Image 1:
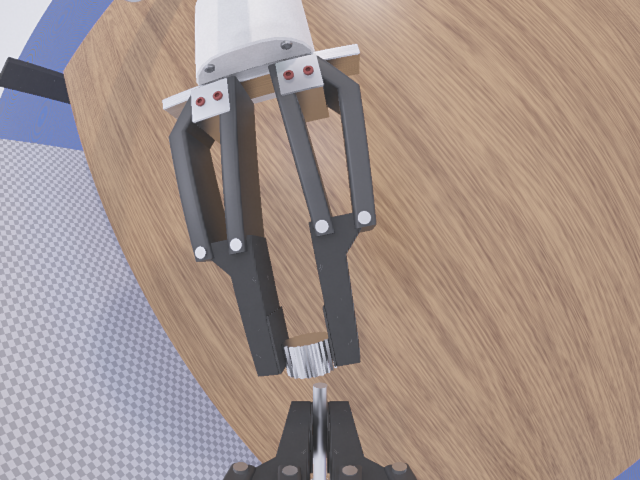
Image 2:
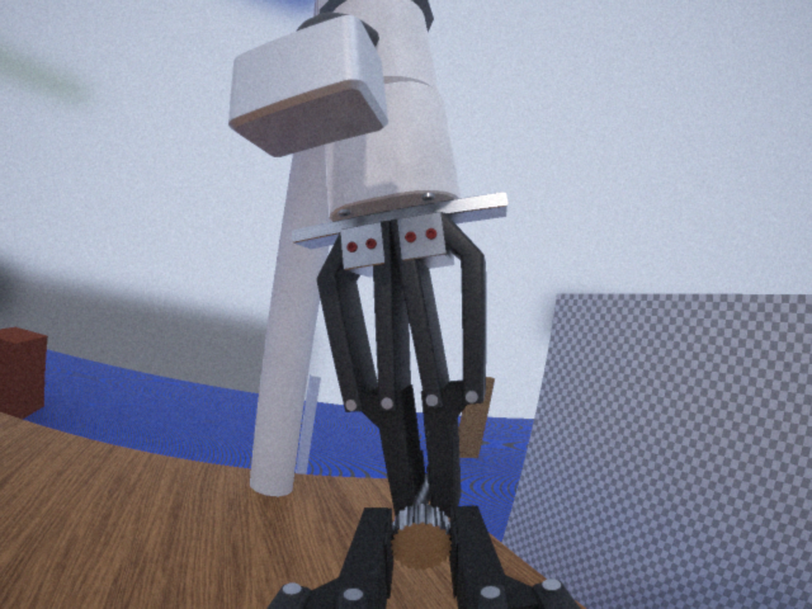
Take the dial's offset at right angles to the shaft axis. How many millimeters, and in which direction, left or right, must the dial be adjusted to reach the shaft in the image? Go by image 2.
4 mm, left
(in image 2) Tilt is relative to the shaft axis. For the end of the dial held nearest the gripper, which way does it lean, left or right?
right
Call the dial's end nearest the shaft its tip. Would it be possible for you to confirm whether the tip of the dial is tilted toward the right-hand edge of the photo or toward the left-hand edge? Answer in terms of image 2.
It is tilted toward the left-hand edge.
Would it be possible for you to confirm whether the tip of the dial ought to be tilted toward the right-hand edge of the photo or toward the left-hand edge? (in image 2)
It ought to be tilted toward the right-hand edge.
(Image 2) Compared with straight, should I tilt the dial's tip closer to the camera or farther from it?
Closer to the camera.
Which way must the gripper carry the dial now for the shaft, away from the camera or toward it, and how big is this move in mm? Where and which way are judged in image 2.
Toward the camera, 1 mm.
